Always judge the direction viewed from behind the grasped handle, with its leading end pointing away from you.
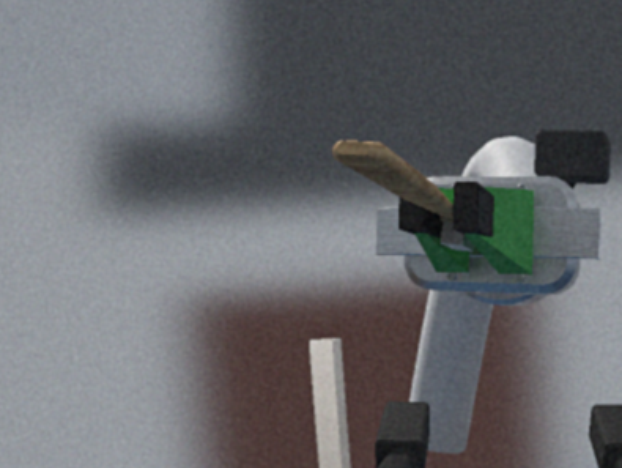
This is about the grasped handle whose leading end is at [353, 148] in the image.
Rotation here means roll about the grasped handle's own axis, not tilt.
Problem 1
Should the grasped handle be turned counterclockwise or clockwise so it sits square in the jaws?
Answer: Clockwise
